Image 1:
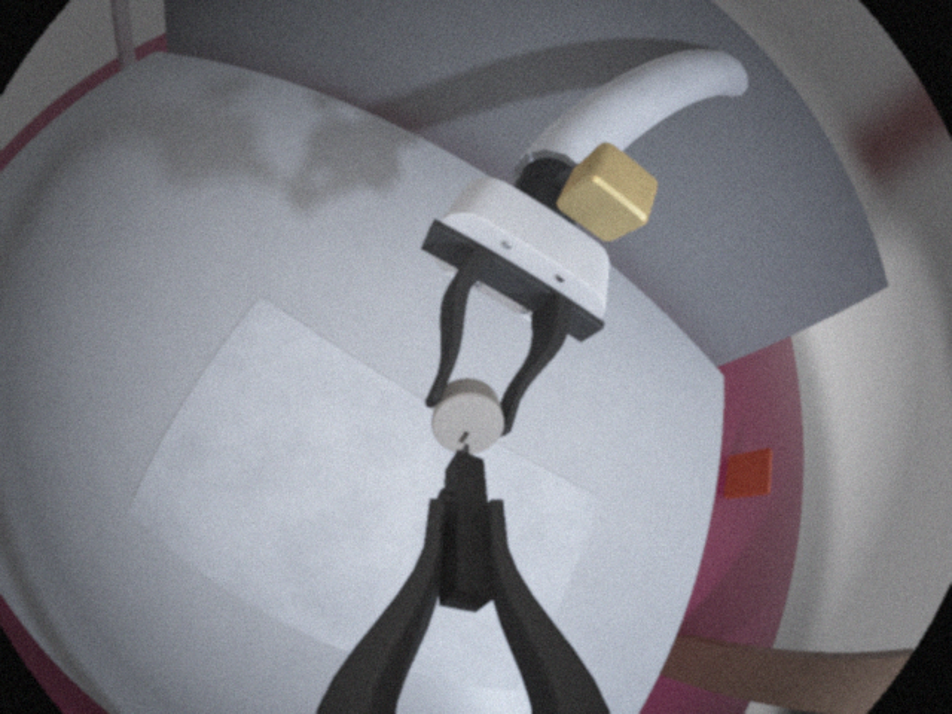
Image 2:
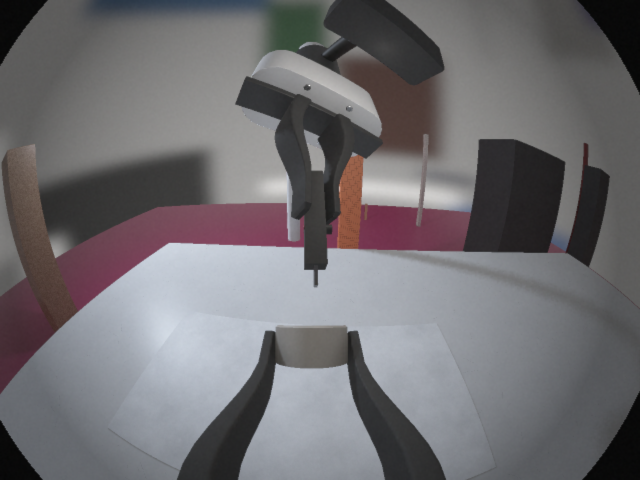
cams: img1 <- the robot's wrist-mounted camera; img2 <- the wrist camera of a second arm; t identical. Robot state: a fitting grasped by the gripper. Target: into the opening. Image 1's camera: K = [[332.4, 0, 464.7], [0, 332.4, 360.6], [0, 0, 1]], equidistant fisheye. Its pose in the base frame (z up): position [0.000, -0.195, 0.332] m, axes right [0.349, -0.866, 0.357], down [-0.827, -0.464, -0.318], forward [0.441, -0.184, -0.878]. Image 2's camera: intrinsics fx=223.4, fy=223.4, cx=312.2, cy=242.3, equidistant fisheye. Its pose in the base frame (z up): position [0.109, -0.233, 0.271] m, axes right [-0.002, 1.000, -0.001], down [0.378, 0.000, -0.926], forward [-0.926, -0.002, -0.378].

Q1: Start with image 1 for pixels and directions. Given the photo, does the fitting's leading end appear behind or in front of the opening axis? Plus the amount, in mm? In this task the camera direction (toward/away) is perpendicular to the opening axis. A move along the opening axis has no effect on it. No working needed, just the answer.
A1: In front, 6 mm
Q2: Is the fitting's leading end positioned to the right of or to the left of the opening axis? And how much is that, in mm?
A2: 0 mm
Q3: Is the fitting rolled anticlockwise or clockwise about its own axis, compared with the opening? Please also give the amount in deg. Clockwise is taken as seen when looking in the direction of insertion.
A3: Hard to tell from this view: probably between 11° clockwise and 21° anticlockwise. I'd look again from closer, or from another side.
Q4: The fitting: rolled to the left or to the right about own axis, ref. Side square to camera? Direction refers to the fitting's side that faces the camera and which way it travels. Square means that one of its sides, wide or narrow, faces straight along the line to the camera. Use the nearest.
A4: Right
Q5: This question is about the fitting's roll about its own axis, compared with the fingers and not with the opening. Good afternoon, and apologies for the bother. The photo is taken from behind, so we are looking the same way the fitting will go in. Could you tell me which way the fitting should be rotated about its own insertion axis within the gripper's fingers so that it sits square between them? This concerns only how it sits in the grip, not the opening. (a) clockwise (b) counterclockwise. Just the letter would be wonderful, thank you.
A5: b
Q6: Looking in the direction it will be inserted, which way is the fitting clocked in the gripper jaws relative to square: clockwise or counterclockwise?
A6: Clockwise
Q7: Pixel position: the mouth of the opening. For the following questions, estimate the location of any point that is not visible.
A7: (463, 437)
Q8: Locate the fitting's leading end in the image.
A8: (464, 448)
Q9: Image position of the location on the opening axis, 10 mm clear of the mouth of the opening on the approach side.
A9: (464, 450)
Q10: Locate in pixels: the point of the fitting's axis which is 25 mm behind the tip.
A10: (464, 496)
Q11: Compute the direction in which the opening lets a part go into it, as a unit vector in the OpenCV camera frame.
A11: [-0.02, -0.34, 0.94]
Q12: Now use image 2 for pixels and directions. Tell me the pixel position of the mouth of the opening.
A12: (308, 325)
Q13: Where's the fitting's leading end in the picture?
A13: (315, 286)
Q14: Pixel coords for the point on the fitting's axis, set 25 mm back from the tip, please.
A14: (314, 235)
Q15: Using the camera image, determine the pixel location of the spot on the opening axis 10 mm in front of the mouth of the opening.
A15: (308, 304)
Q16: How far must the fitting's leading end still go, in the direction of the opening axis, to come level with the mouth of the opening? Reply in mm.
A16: 17 mm
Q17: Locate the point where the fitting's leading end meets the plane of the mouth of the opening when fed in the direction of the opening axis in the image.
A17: (316, 325)
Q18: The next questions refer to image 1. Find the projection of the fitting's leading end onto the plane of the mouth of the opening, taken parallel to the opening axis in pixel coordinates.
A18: (463, 425)
